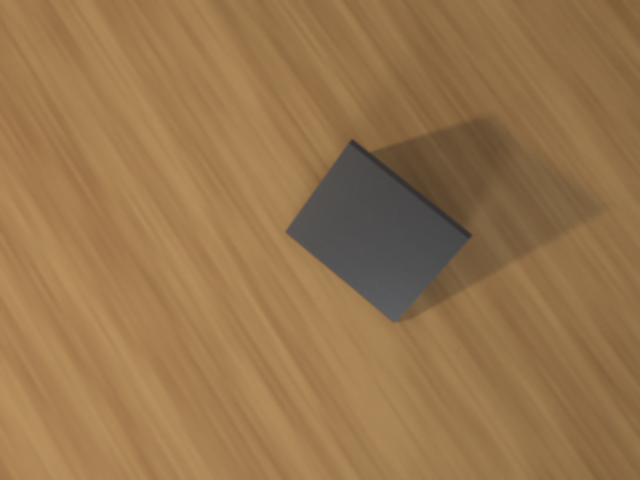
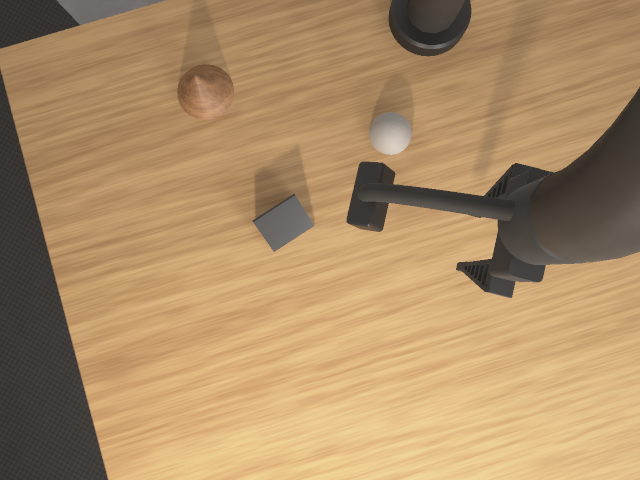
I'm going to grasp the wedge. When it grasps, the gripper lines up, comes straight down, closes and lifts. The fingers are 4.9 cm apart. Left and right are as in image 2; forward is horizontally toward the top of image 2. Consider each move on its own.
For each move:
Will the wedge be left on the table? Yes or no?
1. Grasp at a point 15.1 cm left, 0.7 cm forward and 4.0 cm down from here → Yes
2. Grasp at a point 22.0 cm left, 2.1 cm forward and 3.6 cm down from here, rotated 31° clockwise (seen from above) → Yes
